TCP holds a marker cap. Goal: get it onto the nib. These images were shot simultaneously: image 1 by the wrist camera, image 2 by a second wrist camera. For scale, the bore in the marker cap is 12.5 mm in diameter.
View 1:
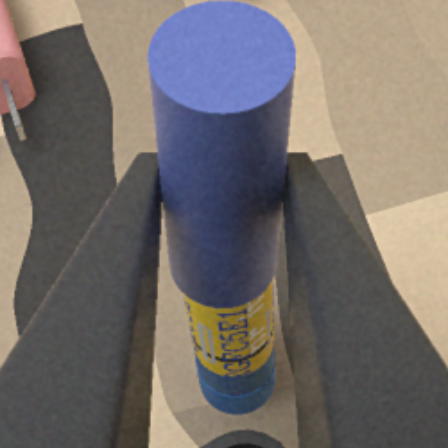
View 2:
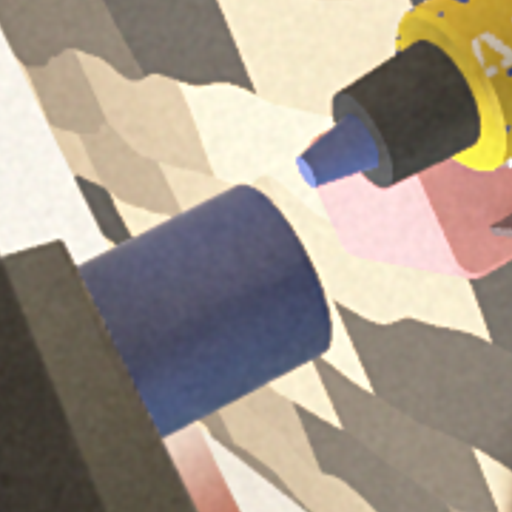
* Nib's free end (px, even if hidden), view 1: (220,219)
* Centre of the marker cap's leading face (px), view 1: (222,260)
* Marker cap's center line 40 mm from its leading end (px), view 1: (222,88)
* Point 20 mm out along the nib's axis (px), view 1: (213,147)
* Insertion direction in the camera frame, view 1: [0.06, 0.54, 0.84]
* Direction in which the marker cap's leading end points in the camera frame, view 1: [0.01, 0.54, 0.84]
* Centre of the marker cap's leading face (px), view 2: (283,268)
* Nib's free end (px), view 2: (305,172)
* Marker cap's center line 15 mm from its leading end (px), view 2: (125,349)
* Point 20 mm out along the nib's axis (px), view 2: (117,279)
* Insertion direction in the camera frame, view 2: [0.86, -0.49, 0.10]
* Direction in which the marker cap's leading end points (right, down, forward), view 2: [0.88, -0.46, 0.13]
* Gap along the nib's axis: 9 mm
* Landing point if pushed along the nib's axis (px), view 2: (377,213)
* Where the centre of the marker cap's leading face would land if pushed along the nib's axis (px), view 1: (226,289)
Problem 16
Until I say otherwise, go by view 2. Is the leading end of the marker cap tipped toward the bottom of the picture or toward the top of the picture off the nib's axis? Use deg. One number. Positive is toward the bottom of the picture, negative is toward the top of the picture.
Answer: 2
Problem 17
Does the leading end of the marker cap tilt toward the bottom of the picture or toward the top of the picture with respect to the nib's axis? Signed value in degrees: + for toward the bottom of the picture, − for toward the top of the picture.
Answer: 2
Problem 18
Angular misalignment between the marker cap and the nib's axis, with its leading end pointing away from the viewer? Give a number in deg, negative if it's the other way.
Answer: 2
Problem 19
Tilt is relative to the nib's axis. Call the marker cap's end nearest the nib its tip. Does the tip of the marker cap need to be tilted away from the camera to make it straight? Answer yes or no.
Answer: no
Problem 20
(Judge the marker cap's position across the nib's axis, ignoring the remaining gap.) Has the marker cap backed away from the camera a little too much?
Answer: No
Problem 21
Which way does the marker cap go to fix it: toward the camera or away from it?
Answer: Away from the camera, 11 mm.
